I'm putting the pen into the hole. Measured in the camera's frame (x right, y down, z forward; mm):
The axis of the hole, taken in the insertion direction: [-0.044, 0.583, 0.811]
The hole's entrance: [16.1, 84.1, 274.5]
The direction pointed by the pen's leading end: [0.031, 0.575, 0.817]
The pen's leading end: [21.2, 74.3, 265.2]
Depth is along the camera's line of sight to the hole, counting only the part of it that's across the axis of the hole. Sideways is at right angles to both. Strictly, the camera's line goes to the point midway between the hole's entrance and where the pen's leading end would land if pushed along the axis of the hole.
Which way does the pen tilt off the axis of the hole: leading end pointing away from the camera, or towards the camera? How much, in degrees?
2° away

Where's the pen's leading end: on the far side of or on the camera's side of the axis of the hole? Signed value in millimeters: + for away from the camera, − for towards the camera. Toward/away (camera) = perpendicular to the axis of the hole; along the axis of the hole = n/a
4

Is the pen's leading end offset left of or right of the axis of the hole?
right

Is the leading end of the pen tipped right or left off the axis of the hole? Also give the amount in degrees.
4° right
